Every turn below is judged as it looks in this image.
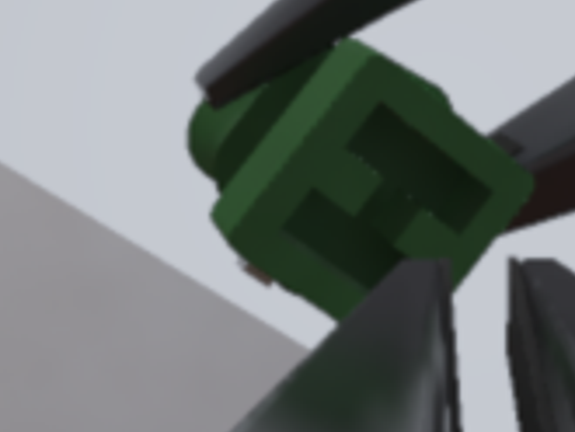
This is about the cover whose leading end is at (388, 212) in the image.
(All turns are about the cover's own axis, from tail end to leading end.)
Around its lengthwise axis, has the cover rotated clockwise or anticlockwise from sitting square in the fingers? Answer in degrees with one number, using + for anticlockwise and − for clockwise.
24
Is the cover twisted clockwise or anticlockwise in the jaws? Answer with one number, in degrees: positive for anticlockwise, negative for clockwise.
24
